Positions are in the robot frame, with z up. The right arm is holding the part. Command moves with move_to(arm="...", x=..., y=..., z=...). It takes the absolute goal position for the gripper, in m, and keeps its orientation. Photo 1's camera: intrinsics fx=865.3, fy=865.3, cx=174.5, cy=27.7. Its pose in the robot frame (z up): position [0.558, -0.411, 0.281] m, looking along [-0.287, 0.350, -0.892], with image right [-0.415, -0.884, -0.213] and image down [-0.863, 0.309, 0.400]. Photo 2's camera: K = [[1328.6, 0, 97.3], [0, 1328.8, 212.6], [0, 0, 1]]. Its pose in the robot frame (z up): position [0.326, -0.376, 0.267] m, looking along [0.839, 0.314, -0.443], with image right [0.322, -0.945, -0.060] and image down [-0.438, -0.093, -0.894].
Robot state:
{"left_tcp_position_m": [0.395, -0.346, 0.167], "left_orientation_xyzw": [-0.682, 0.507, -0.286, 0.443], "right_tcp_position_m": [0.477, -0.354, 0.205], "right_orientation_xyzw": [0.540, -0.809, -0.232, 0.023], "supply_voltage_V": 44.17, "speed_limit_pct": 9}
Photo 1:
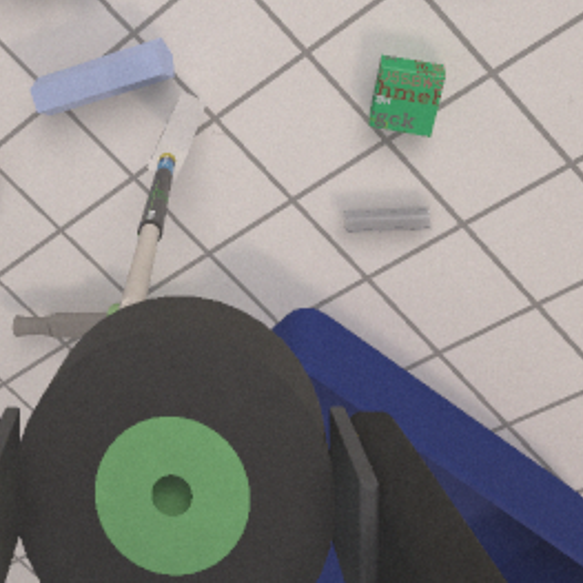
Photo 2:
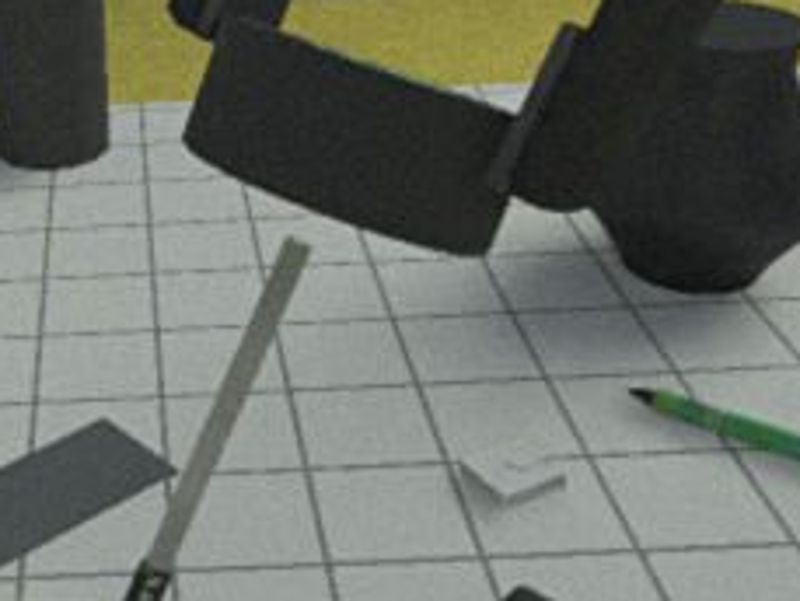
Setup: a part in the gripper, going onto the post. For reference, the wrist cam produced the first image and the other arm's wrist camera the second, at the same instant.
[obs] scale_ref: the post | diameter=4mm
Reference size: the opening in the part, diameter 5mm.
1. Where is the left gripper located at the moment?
[0.395, -0.346, 0.167]
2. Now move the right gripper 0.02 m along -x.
move_to(arm="right", x=0.457, y=-0.354, z=0.205)
